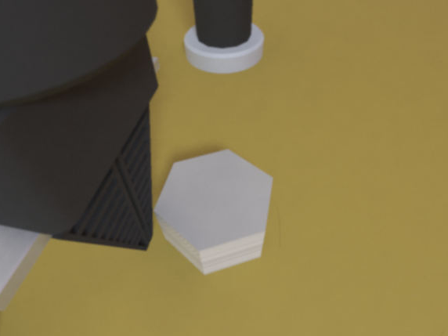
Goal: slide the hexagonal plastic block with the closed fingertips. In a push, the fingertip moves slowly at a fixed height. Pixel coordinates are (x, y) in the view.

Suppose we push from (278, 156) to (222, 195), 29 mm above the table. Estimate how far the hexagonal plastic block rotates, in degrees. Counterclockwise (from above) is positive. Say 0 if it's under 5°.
0

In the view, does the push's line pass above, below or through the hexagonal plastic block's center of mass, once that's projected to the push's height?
Through it

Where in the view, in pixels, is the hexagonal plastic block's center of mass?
(216, 209)

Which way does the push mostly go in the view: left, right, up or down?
left
